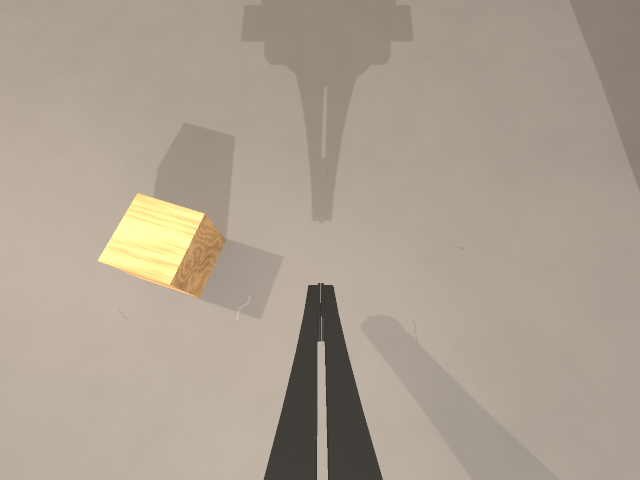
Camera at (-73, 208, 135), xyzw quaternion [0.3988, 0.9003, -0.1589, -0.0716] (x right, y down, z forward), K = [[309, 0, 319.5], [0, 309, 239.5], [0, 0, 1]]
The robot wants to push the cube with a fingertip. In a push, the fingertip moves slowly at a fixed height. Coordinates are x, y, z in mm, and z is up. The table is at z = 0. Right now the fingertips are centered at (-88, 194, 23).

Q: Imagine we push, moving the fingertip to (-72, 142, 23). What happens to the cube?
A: It slides, and turns counterclockwise by about 15° (seen from above).

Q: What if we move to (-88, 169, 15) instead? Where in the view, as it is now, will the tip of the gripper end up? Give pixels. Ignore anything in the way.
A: (273, 254)

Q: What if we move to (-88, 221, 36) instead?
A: (386, 344)

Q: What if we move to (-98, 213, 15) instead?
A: (373, 312)

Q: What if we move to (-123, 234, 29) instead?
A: (472, 292)

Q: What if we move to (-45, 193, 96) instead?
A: (45, 455)
